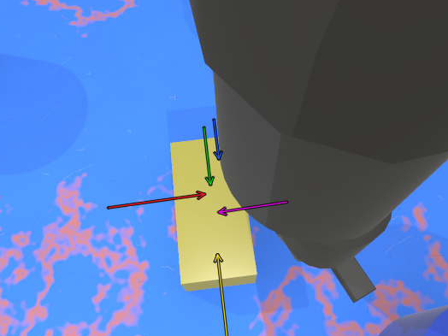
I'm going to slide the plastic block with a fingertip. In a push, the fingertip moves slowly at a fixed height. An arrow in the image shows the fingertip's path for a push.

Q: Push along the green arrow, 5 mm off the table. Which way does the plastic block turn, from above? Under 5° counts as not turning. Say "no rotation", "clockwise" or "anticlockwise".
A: no rotation
